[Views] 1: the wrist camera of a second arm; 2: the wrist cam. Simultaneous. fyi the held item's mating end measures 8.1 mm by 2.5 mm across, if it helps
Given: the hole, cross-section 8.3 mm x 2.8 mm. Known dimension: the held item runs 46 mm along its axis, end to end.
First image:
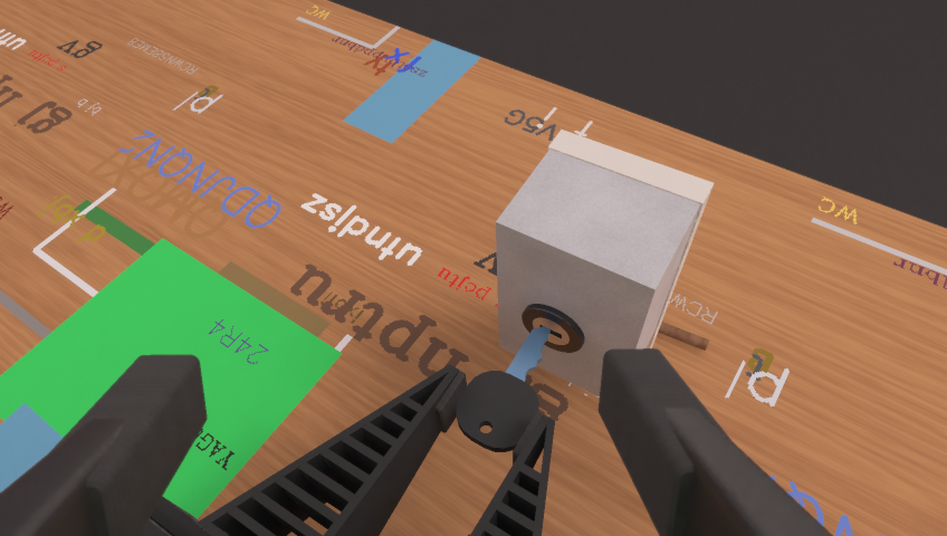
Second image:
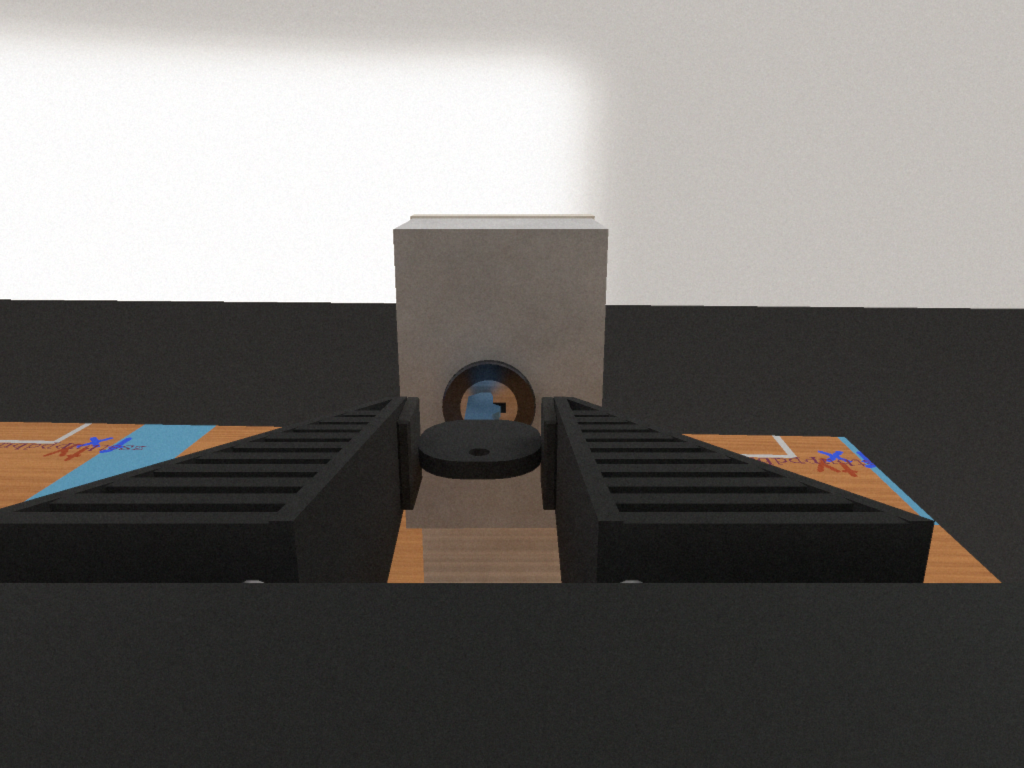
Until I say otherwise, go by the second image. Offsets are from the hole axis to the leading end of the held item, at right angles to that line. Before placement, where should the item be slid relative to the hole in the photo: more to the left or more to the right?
It should be slid more to the right.
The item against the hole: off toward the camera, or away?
toward the camera
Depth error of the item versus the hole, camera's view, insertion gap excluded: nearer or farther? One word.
nearer
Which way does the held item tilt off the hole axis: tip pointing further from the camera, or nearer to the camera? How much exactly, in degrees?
Further, 1°
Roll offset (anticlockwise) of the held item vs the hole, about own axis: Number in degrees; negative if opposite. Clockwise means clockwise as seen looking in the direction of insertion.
0
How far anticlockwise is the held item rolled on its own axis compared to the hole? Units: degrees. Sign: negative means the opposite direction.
0
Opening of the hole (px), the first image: (550, 331)
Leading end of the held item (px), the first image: (547, 329)
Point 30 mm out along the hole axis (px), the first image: (507, 402)
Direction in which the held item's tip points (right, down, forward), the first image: [0.52, -0.70, 0.48]
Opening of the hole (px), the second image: (488, 407)
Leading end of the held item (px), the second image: (485, 397)
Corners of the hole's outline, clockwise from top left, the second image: (471, 402), (505, 402), (505, 413), (472, 413)
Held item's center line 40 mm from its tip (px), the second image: (479, 459)
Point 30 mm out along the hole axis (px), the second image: (484, 453)
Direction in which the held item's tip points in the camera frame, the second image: [0.00, -0.28, 0.96]
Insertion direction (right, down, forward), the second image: [0.00, -0.29, 0.96]
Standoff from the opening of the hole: 1.6 mm
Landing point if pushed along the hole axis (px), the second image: (486, 395)
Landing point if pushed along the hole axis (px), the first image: (549, 326)
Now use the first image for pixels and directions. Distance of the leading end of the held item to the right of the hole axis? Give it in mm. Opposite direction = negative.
-1.3
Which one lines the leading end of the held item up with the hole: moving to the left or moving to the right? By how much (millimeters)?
Right, 1.3 mm
